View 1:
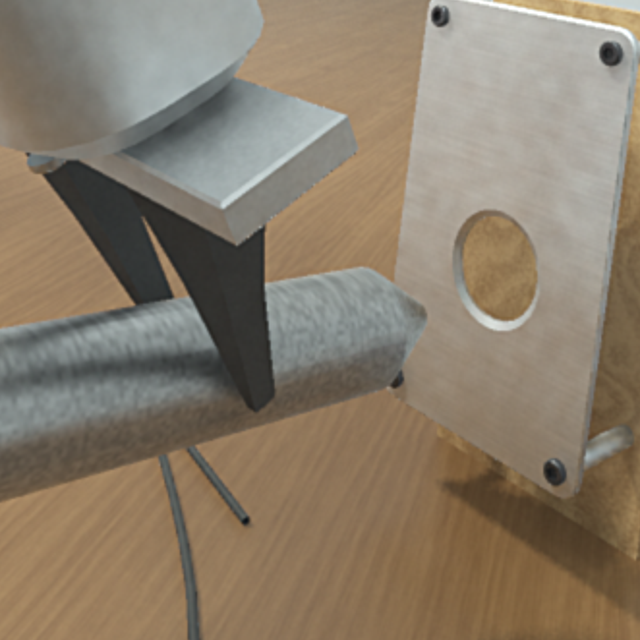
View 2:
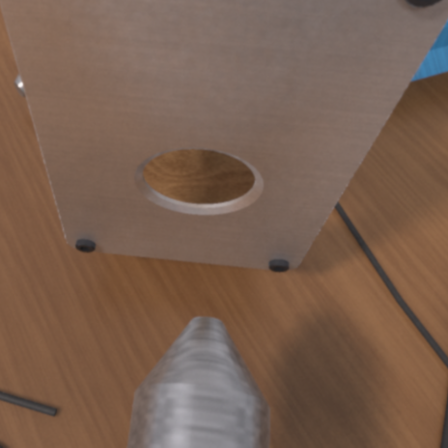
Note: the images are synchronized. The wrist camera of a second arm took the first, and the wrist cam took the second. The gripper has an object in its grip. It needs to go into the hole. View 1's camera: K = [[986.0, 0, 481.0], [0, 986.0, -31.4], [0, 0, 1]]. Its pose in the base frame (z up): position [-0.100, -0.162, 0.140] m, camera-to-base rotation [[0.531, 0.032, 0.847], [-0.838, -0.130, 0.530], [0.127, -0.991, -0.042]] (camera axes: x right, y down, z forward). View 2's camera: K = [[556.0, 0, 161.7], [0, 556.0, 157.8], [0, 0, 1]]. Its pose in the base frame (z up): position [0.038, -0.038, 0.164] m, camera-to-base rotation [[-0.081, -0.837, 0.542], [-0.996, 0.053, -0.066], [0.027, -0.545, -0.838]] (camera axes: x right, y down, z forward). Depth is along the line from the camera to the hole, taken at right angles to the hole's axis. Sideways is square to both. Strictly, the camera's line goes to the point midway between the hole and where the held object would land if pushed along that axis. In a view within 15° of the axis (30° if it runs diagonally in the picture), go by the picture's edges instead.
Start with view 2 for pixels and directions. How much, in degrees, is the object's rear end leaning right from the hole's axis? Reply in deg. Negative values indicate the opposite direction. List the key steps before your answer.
Tip at (207, 322)
10 mm back along its center line: (203, 377)
If it were straight, that would be at (204, 377)
The difference has a component of 1.1 px left
At about 5.61 px/mm, that's 1.1 / 5.61 = 0.2 mm
Its rear end leans asin(0.2 / 10) = 1° that way, so its tip points right
So: -1

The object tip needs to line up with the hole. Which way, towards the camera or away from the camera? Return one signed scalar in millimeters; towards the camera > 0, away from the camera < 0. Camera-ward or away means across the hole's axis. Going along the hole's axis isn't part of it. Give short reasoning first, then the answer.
View 2: tip at (207, 322), hole at (198, 184)
View 1: tip at (417, 316), hole at (494, 269)
Let g be the gap along the axis, d the offset away from view 2's camera, and s the offset to the right in view 2
s ≈ 3.5 mm
In view 2 it looks 25.8 mm out along the axis: 0.86 g + 0.51 d - 0.01 s = 25.8
In view 1 it looks 5.3 mm across the axis (down is positive): 0.91 d + 0.42 s = 5.3
Solving: g = 27.5 mm, d = 4.2 mm
So: 4.2
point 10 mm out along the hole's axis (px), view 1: (464, 277)
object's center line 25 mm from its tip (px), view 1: (321, 339)
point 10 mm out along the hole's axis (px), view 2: (195, 227)
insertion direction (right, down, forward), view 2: [0.10, -0.83, 0.54]
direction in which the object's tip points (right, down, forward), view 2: [0.12, -0.81, 0.57]
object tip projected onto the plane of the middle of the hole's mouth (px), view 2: (214, 195)
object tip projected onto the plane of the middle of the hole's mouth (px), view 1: (504, 291)
